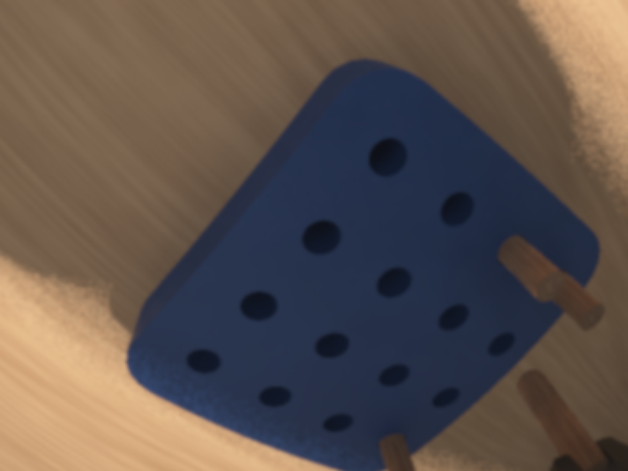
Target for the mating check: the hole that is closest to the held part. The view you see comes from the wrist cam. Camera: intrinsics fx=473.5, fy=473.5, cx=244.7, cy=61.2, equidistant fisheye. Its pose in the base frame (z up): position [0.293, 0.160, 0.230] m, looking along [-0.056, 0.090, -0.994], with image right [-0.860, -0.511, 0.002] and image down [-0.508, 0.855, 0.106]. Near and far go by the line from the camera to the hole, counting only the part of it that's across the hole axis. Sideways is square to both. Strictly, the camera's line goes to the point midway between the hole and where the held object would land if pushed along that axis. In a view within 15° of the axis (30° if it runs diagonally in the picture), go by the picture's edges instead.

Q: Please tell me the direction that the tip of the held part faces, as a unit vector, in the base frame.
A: [0.00, -0.01, -1.00]
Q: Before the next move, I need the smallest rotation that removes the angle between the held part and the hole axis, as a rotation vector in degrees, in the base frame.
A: [1, 0, 0]
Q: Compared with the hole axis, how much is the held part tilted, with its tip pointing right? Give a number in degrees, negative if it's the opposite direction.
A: +0.7
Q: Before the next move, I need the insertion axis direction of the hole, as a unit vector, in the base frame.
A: [0.00, 0.00, -1.00]
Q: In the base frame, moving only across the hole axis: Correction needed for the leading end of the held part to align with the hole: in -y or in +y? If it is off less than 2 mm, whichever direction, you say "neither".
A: neither
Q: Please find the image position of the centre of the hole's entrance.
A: (501, 344)
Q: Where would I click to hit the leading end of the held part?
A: (525, 375)
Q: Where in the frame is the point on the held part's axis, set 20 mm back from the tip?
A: (566, 433)
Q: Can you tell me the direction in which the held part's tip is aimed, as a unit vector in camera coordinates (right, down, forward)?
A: [0.01, -0.11, 0.99]
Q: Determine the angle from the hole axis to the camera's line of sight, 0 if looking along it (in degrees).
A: 50.9
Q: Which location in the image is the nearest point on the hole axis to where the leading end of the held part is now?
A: (524, 375)
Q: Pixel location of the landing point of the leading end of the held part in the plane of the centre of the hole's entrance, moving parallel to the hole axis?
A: (502, 344)
